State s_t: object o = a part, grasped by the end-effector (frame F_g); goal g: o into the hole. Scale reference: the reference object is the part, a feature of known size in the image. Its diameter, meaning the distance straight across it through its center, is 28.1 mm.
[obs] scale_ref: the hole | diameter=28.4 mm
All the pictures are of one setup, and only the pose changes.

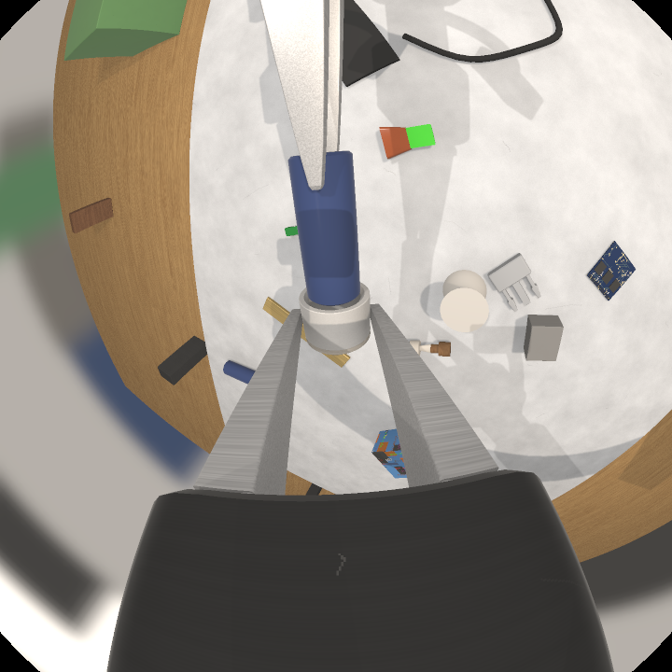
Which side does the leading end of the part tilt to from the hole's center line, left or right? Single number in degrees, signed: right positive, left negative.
0

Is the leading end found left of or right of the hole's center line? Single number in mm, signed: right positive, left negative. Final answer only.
0

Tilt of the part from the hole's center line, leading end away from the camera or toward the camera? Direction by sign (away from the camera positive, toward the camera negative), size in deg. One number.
0

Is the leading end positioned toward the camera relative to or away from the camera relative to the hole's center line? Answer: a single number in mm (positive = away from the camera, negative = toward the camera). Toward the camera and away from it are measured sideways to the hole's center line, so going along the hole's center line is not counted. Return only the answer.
0
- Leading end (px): (334, 293)
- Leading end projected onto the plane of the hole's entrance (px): (334, 293)
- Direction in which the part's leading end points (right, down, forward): [0.08, 0.78, 0.62]
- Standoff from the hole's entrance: 0 mm

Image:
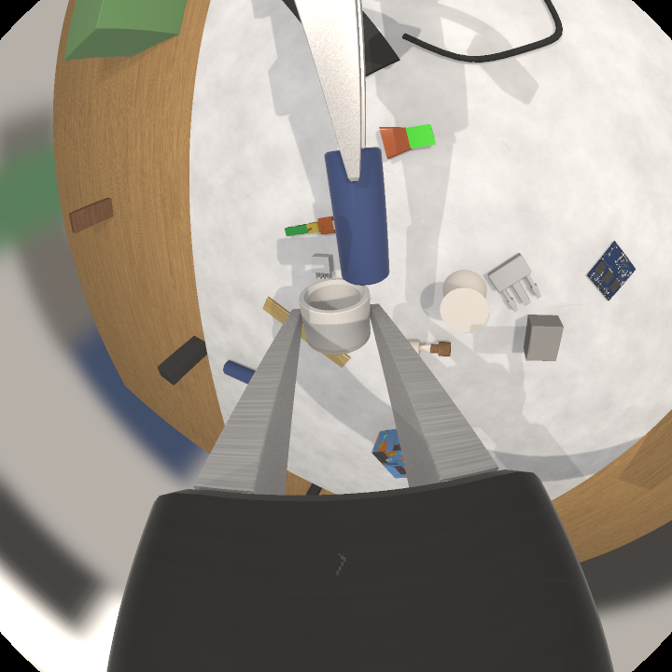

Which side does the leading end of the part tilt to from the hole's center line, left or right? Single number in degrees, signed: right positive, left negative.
3

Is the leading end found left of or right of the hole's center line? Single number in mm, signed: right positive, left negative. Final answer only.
18

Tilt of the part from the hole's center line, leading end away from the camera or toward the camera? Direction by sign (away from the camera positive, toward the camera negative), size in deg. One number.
1

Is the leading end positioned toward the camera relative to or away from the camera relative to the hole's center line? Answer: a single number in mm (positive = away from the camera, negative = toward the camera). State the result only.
19
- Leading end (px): (365, 274)
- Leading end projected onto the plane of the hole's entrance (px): (365, 276)
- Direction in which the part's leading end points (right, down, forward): [0.13, 0.77, 0.63]
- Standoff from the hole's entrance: 1 mm

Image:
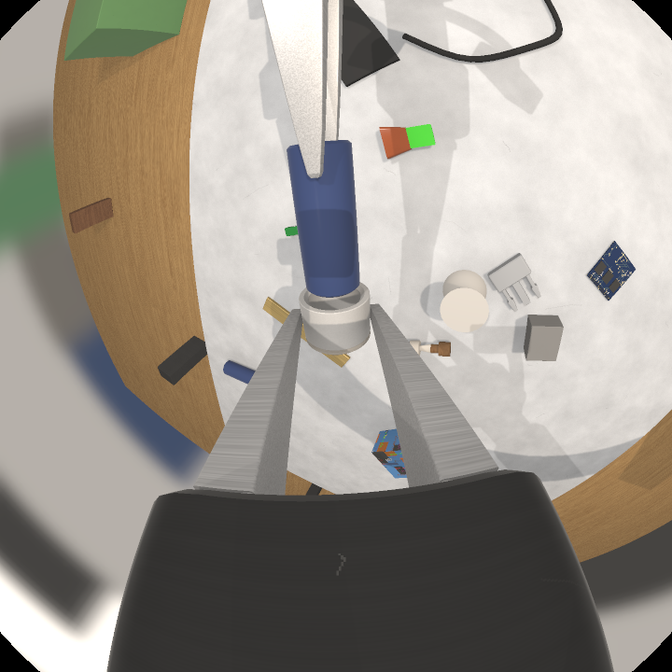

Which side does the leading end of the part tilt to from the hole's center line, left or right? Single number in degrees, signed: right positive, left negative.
0

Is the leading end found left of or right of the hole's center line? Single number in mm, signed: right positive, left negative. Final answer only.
0

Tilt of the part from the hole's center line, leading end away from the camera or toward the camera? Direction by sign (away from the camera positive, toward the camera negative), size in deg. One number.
0

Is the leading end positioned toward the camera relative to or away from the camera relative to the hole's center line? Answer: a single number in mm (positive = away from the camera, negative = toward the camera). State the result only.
0
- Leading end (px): (333, 285)
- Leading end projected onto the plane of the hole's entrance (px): (334, 293)
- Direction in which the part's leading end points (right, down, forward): [0.08, 0.78, 0.62]
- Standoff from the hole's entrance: 5 mm

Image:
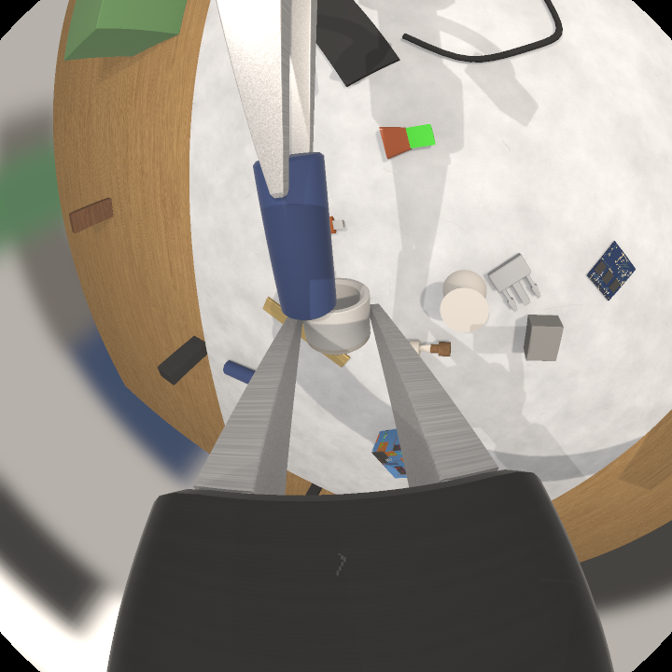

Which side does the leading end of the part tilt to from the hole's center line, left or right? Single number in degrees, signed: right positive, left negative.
0

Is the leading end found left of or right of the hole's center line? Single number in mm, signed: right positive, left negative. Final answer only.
-14

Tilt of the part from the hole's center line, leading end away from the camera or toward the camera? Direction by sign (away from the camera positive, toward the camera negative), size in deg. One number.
3

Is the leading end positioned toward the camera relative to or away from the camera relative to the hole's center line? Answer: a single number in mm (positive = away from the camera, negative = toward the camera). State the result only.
-10
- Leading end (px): (308, 305)
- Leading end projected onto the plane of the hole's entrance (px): (309, 306)
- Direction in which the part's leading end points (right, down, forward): [0.07, 0.75, 0.65]
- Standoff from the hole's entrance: 1 mm

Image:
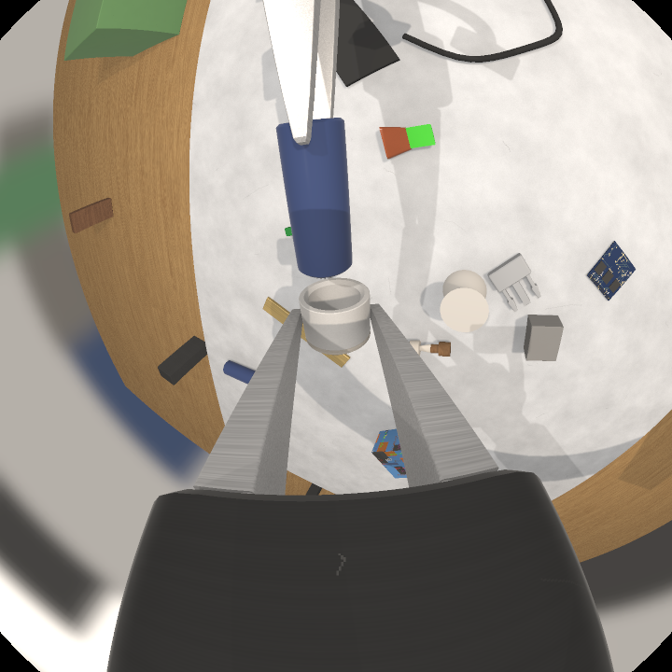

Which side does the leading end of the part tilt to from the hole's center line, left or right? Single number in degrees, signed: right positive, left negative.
0

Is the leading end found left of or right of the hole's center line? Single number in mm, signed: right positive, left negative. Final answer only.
-3

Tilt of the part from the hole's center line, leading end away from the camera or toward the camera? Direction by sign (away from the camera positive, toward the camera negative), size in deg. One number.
6

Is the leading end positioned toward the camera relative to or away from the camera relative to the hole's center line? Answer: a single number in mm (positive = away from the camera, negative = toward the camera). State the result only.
3
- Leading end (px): (325, 264)
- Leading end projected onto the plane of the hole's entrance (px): (328, 291)
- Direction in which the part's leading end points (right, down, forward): [0.07, 0.71, 0.70]
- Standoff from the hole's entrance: 16 mm

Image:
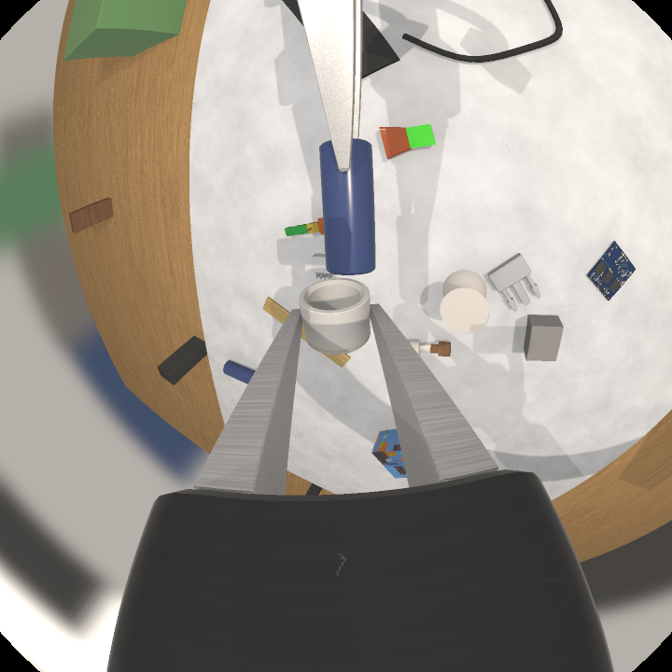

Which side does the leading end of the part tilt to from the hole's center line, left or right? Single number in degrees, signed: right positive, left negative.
-2

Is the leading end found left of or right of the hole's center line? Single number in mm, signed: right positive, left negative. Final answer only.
10

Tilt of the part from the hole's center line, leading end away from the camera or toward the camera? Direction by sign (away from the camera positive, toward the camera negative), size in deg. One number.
-13

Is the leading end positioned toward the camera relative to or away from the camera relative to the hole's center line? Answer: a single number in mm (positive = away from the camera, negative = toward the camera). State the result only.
15
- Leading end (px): (350, 270)
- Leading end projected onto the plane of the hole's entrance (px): (351, 279)
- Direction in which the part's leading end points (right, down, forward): [0.05, 0.90, 0.43]
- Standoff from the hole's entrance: 6 mm

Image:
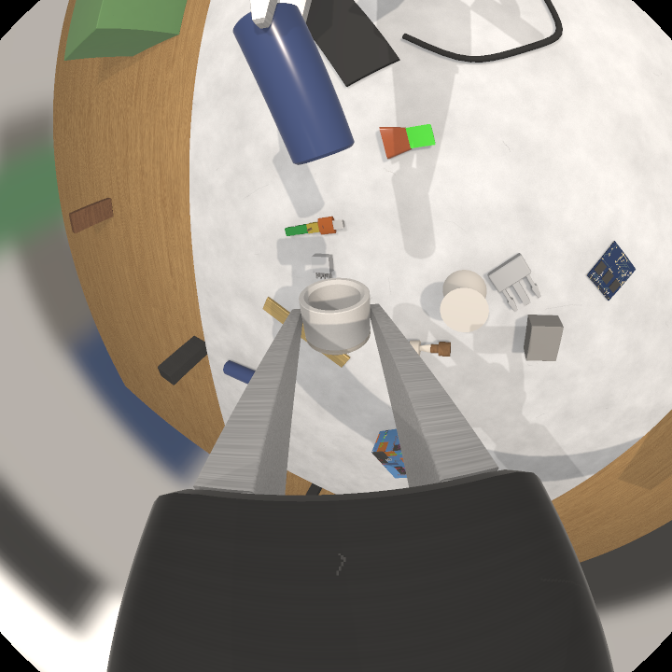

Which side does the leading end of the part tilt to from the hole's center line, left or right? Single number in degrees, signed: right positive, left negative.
15

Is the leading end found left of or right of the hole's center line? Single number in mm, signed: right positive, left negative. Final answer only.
2

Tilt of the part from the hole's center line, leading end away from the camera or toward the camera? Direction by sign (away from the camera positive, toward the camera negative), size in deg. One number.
4

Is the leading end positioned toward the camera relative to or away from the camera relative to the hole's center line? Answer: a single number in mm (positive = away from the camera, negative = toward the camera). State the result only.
0
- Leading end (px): (324, 154)
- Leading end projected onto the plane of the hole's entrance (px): (337, 293)
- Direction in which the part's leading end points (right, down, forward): [0.33, 0.68, 0.65]
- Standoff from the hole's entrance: 71 mm

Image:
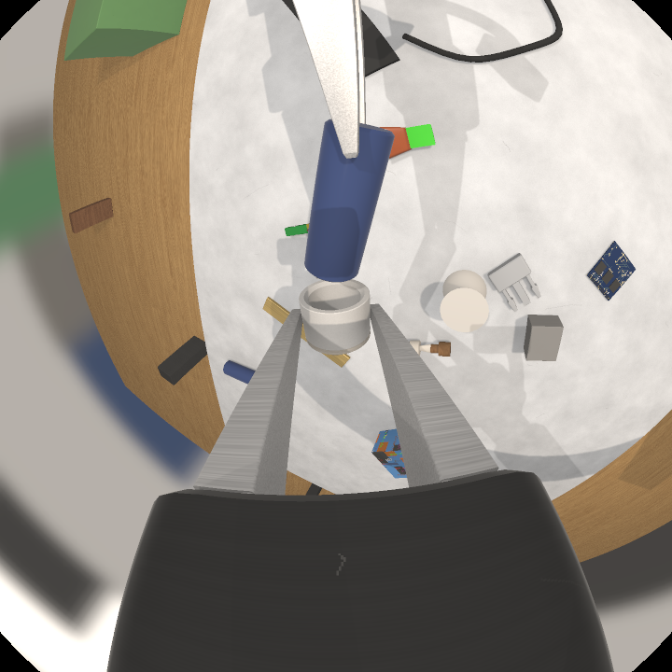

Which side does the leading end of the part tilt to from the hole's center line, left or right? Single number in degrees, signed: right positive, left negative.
-14

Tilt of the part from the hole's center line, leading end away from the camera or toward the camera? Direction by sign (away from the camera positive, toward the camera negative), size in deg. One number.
11

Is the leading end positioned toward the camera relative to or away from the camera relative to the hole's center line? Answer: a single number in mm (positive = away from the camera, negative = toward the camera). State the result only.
2
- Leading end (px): (331, 267)
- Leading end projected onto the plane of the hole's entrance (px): (333, 291)
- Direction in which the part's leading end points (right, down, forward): [-0.17, 0.66, 0.73]
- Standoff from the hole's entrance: 14 mm
